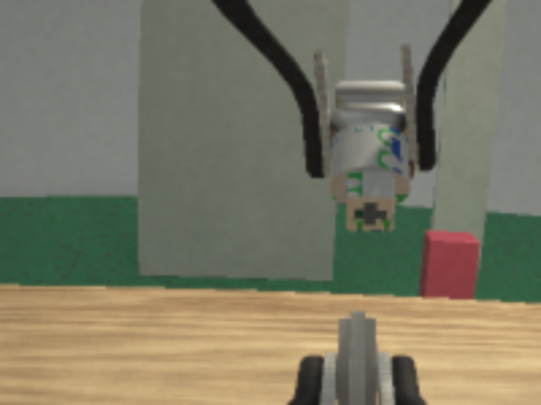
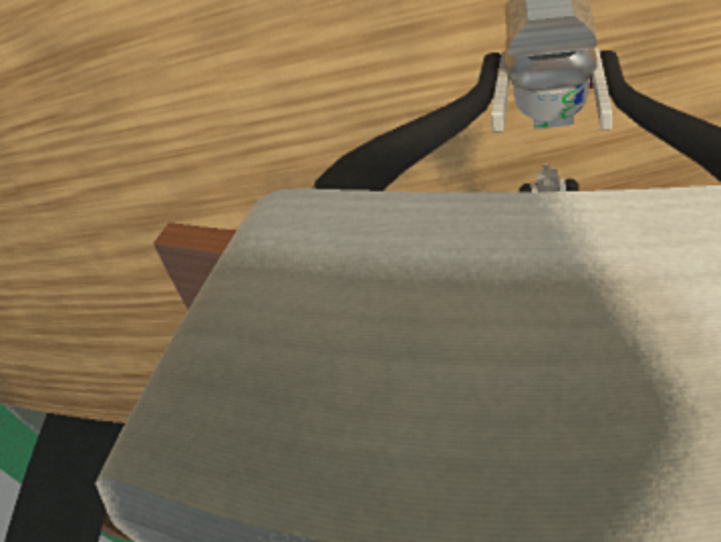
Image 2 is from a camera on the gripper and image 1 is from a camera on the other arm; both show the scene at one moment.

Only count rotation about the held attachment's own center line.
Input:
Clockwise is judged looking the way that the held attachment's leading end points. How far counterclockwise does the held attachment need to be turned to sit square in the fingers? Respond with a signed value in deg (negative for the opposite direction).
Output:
-6
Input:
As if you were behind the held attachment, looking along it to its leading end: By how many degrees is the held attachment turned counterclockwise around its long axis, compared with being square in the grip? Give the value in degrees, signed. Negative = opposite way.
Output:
6
